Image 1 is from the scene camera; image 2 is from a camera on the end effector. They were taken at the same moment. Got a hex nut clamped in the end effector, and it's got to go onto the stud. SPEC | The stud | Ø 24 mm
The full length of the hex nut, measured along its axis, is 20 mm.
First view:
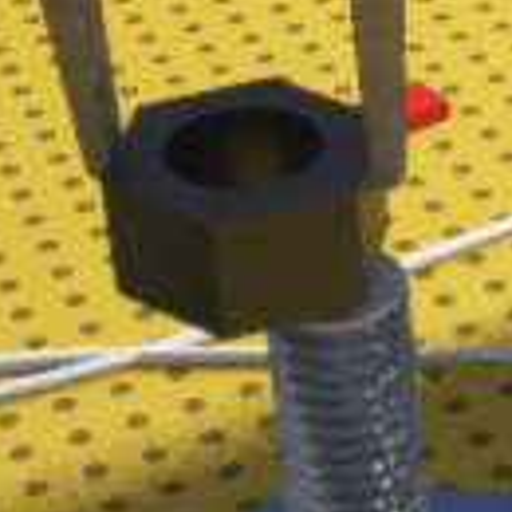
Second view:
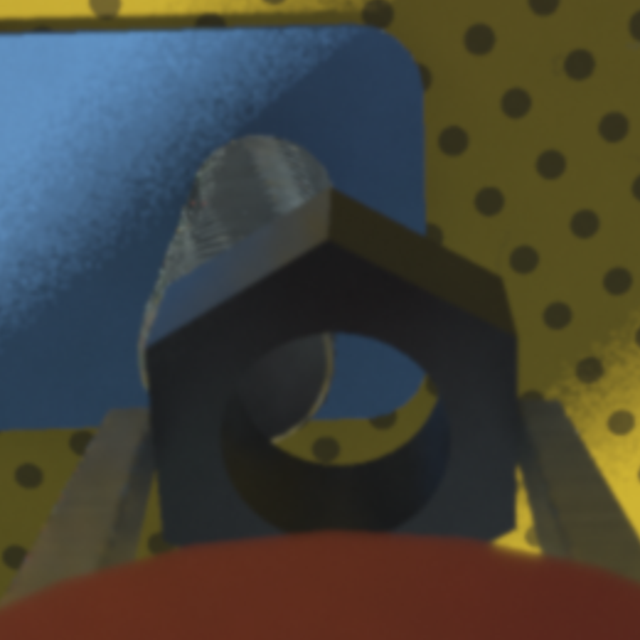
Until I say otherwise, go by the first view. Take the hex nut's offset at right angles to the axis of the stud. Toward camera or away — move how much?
3.5 mm toward the camera.

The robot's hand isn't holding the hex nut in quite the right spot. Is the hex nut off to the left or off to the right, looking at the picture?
It's off to the left.

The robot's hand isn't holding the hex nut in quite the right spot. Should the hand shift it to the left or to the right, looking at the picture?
It should shift it to the right.

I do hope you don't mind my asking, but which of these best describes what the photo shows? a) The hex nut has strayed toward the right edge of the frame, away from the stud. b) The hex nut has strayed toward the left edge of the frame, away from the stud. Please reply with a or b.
b
